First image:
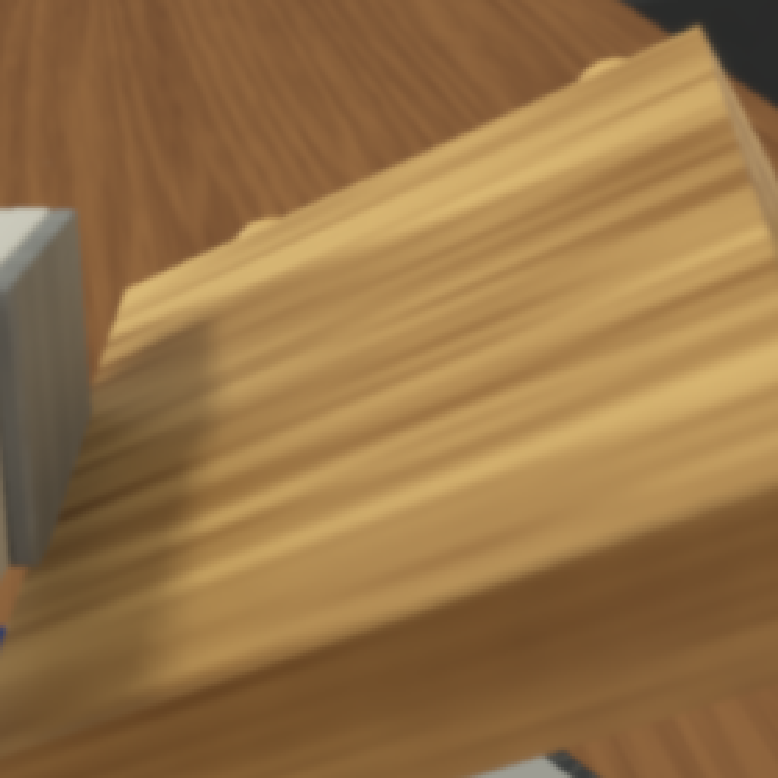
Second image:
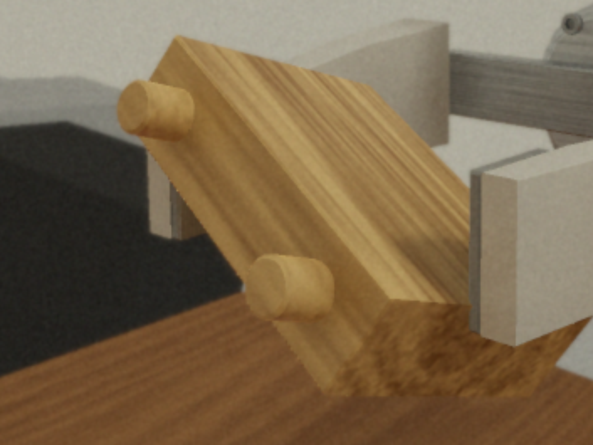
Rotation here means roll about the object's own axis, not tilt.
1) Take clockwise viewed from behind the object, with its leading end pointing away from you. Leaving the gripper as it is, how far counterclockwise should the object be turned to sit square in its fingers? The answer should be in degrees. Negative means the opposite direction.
-29
